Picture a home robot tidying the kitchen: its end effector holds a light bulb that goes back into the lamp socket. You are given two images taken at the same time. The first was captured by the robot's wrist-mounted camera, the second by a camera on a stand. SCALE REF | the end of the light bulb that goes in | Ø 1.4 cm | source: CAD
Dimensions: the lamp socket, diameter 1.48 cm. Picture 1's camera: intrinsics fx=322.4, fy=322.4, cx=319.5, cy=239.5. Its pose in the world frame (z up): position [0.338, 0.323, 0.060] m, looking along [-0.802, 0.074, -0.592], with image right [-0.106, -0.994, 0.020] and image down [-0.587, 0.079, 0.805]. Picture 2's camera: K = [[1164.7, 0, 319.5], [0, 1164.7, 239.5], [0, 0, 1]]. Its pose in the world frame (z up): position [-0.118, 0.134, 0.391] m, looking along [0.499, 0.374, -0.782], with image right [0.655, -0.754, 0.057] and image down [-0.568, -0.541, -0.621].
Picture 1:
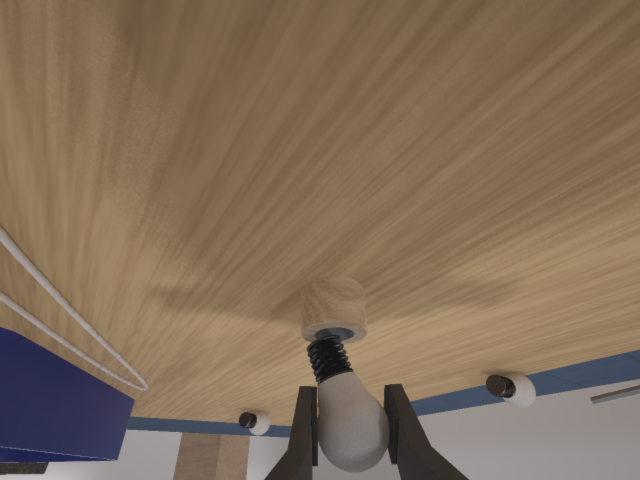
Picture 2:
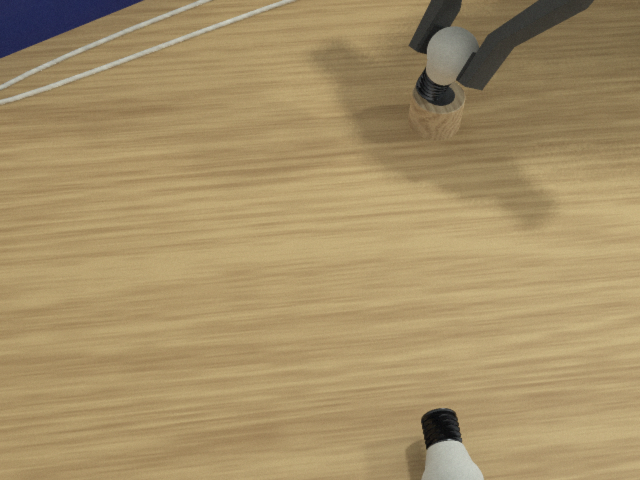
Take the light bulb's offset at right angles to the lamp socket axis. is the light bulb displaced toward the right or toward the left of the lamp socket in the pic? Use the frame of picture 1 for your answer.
toward the left

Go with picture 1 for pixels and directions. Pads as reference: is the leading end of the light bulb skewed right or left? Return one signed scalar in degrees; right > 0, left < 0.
-17

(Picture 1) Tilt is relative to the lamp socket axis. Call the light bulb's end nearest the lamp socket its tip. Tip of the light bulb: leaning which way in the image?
Left

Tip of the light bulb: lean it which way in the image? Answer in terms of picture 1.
Right

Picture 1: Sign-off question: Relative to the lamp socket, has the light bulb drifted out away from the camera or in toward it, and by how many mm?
Out away from the camera, 2.6 mm

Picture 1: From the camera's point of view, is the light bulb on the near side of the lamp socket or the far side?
The far side.
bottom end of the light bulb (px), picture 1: (323, 343)
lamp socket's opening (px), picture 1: (334, 334)
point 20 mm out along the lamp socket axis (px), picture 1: (337, 394)
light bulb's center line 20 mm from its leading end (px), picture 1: (342, 399)
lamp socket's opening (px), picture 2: (439, 94)
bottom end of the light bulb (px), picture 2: (429, 89)
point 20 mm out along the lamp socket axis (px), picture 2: (445, 62)
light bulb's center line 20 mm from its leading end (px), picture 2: (445, 64)
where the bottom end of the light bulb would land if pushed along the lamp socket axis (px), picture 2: (428, 92)
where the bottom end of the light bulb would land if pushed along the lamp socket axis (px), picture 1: (323, 337)
